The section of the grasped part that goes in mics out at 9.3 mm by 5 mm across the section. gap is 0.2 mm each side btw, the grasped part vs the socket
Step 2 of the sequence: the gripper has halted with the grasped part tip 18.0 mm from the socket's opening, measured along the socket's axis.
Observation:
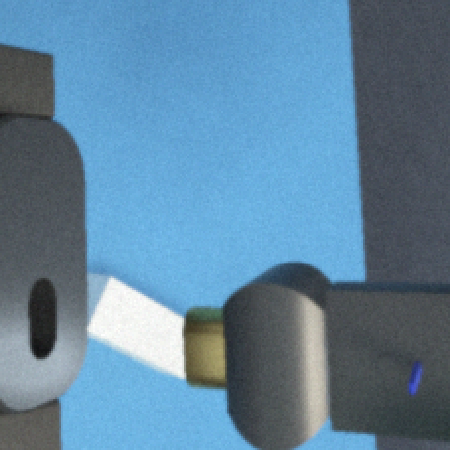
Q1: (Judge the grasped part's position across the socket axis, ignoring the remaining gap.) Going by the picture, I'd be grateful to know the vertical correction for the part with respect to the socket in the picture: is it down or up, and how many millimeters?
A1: Up, 2.2 mm
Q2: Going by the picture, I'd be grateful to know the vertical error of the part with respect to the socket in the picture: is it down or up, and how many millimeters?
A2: Down, 2.2 mm
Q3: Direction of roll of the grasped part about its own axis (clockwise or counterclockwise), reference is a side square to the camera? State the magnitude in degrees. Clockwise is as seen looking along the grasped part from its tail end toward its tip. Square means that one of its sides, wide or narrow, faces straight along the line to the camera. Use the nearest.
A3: Counterclockwise, 17.7°
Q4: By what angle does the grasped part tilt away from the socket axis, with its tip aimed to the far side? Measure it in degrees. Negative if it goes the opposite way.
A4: -2.8
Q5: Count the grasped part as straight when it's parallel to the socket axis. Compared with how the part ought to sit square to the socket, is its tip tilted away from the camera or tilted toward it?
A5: Toward it
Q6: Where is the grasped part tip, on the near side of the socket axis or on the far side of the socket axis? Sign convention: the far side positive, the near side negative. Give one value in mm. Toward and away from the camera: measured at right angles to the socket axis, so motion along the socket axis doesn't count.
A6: 3.4
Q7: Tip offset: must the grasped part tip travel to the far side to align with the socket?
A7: No
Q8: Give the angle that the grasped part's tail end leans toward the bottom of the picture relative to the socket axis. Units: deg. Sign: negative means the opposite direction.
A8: -0.2
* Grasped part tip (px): [191, 346]
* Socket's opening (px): [43, 319]
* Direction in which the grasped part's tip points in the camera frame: [-0.95, 0.01, 0.32]
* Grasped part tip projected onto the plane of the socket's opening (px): [58, 338]
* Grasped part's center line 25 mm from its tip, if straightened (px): [415, 360]
